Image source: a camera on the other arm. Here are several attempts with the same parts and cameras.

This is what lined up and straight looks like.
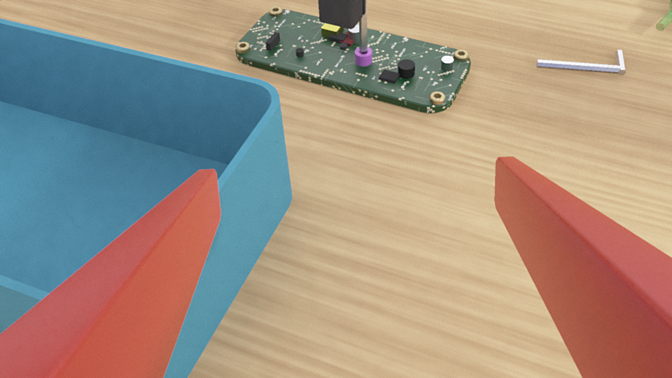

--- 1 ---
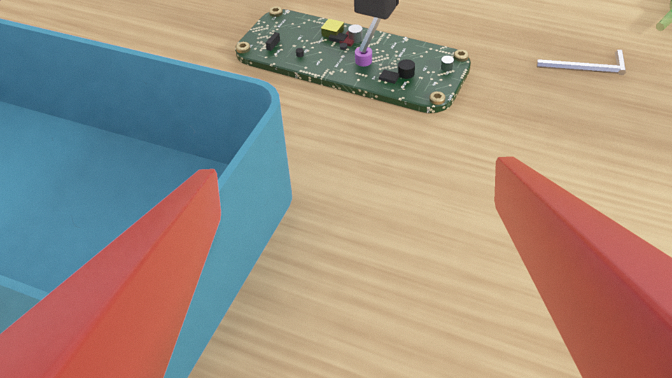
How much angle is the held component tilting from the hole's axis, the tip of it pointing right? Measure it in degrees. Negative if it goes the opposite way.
-26

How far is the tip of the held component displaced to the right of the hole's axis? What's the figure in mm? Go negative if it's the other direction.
-1

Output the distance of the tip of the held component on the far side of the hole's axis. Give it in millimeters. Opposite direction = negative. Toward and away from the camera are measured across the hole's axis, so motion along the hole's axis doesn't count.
-2

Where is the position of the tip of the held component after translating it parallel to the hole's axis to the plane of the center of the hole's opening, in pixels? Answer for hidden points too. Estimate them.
(361, 54)

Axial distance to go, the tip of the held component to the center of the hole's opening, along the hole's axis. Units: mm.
2 mm

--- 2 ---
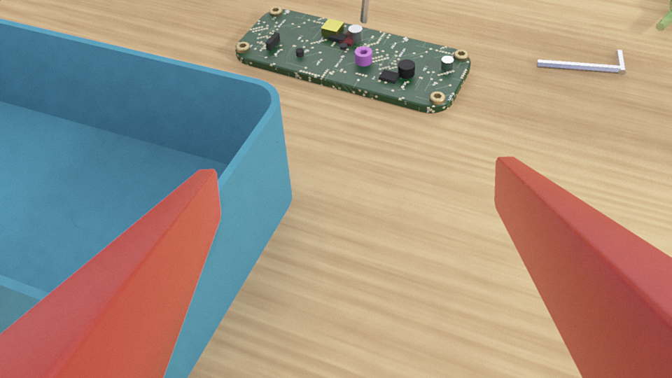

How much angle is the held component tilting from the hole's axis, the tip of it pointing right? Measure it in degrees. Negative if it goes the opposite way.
-6

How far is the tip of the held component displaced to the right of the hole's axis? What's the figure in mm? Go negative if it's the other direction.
0

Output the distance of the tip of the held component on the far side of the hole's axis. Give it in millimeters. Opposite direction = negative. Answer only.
3

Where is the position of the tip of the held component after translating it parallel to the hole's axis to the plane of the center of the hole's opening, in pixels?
(364, 47)

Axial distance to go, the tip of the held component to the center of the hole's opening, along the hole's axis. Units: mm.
13 mm

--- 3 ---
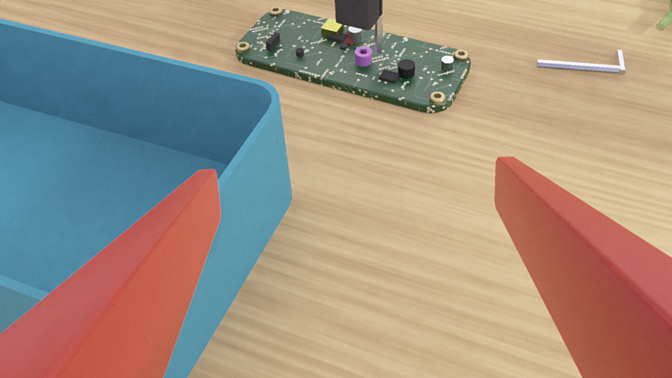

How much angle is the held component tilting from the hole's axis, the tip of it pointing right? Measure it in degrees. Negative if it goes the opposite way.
0

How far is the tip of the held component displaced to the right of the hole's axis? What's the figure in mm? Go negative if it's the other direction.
6

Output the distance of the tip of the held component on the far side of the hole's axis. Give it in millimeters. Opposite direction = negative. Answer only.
-2

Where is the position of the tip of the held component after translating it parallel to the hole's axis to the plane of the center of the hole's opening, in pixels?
(378, 54)

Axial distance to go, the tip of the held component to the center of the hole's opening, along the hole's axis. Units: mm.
2 mm

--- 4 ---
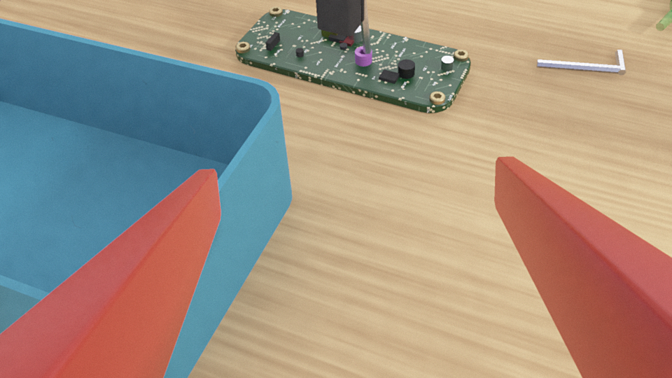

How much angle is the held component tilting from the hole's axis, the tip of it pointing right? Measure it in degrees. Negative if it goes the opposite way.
4

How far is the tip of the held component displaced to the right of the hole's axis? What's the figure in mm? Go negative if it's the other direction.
2

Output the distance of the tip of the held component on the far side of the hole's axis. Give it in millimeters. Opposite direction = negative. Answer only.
-1

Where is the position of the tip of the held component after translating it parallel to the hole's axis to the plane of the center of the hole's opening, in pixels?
(367, 52)

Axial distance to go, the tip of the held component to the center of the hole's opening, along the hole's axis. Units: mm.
0 mm

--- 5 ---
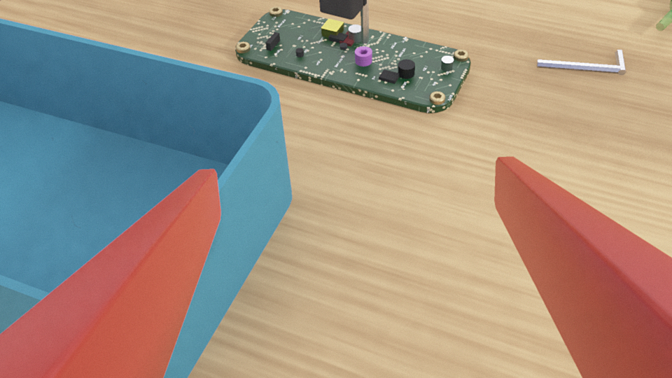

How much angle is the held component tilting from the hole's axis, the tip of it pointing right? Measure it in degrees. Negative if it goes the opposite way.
0

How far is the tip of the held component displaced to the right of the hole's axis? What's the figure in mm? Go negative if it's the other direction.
1

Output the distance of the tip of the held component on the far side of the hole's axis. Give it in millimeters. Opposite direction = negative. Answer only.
2

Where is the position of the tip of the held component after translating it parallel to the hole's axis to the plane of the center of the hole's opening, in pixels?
(365, 48)

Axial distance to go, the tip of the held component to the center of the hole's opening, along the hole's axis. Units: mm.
4 mm

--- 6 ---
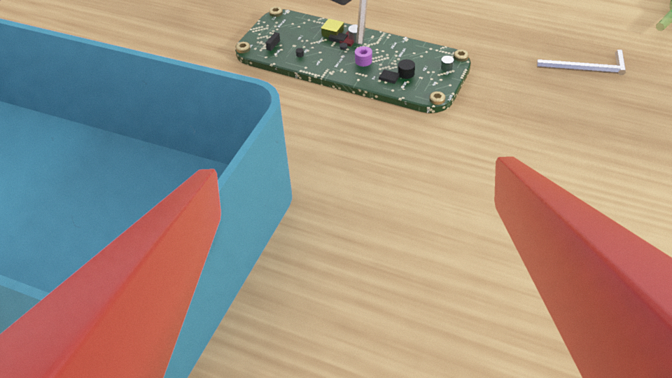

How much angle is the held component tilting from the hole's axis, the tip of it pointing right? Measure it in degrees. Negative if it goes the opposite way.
-6

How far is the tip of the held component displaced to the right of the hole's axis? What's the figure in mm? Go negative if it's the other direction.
-2

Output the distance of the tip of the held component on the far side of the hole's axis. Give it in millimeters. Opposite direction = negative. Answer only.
-1

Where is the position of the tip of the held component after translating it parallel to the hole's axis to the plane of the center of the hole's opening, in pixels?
(360, 53)

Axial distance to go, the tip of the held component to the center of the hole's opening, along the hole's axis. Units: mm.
6 mm
